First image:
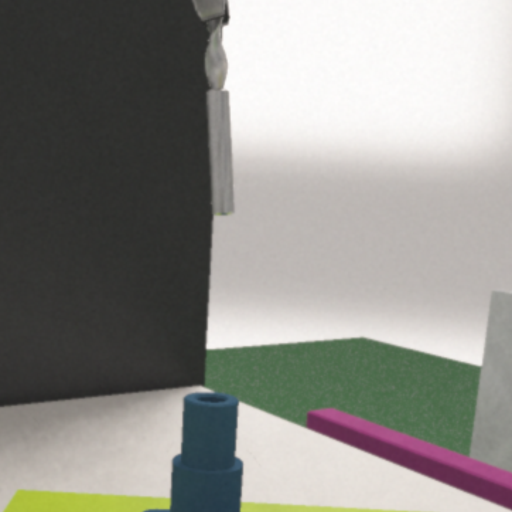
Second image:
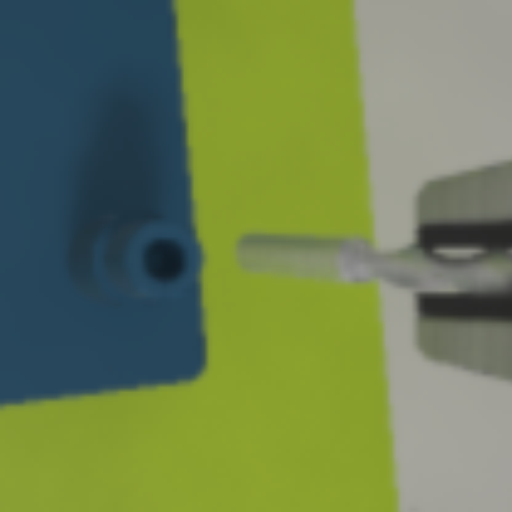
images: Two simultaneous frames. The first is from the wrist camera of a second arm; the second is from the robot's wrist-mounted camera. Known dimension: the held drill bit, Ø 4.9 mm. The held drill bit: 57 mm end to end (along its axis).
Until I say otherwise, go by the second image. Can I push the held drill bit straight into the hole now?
Not yet. Swing the held drill bit's tail end 3° toward the top of the picture and 6° nearer to the camera, pivoting on its leading end. Then slide it straight in.
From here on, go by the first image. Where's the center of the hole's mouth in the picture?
[211, 398]
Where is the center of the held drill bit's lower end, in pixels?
[223, 215]
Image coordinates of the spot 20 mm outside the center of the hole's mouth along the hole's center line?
[215, 311]
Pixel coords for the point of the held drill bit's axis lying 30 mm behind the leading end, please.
[216, 68]
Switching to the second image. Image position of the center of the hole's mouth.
[165, 259]
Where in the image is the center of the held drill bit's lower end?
[251, 251]
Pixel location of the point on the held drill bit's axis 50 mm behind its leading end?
[507, 272]
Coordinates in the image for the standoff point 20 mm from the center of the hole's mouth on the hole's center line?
[204, 257]
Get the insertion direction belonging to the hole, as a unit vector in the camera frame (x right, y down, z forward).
[-0.29, 0.01, 0.96]
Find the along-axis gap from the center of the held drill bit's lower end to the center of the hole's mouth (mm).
41 mm
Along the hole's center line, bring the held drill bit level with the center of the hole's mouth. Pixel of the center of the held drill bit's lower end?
[161, 255]
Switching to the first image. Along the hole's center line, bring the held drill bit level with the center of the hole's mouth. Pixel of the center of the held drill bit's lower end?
[213, 398]
